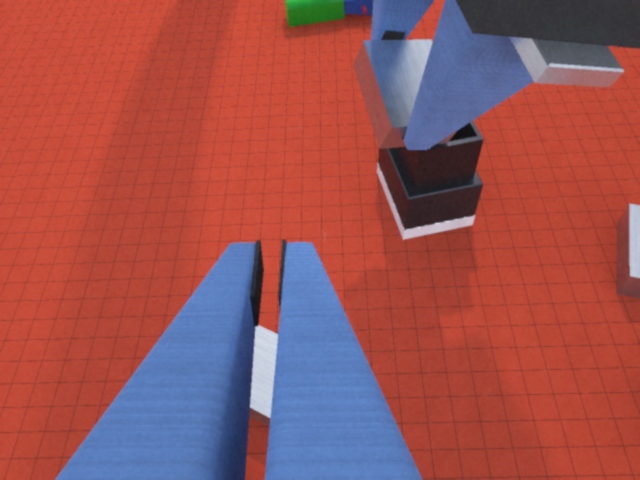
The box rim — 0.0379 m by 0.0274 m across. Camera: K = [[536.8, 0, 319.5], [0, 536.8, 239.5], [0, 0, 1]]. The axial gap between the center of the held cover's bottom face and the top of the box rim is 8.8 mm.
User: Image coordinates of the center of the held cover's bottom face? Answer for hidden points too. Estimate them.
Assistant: (399, 104)

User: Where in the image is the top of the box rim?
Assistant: (435, 115)

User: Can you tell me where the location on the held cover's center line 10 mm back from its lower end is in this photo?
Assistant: (408, 88)

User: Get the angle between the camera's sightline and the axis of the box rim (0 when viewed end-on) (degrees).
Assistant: 50 deg

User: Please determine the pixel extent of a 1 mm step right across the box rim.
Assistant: 2.4

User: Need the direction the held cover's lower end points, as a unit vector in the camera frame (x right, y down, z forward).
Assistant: [-0.23, 0.40, 0.89]

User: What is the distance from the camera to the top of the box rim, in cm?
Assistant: 23.8 cm

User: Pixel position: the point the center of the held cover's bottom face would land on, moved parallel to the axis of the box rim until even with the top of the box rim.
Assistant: (397, 120)

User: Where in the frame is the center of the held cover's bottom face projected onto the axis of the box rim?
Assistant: (438, 98)

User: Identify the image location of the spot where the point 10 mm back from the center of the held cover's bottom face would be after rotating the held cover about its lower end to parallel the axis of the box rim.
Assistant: (400, 84)

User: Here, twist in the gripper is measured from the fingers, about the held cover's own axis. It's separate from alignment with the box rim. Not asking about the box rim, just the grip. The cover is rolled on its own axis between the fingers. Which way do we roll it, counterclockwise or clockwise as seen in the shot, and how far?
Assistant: Clockwise, 2°

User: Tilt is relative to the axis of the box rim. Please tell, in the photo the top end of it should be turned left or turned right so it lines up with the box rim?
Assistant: left

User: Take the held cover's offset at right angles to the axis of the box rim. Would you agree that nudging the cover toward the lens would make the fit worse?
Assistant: Yes

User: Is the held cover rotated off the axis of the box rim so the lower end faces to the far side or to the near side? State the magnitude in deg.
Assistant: Far side, 9 deg

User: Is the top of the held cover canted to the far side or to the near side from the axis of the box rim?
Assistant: Near side

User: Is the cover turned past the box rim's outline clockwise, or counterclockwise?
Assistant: counterclockwise

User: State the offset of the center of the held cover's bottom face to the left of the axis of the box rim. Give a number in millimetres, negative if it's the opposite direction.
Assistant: 15.3

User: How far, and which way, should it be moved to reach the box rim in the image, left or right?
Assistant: 15.3 mm right
